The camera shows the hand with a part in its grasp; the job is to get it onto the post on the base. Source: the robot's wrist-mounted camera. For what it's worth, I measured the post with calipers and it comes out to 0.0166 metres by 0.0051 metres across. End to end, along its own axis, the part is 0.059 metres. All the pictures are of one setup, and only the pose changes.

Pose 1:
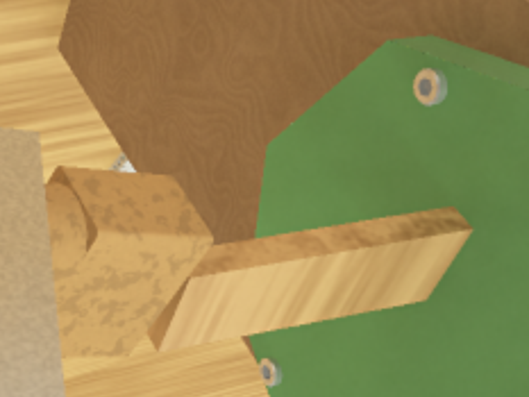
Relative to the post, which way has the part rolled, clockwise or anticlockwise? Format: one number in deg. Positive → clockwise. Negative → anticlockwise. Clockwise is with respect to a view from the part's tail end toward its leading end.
0
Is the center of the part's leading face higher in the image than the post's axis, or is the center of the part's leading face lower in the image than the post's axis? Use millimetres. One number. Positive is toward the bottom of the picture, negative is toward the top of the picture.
-5.3

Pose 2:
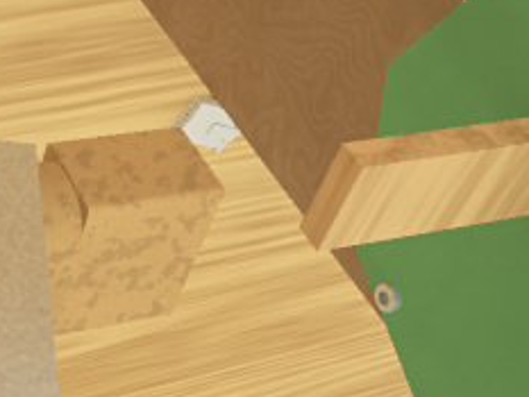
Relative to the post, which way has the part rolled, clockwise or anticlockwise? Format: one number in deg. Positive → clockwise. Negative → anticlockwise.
0
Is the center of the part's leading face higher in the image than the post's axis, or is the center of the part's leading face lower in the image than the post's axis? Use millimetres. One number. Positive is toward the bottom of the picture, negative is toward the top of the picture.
0.0
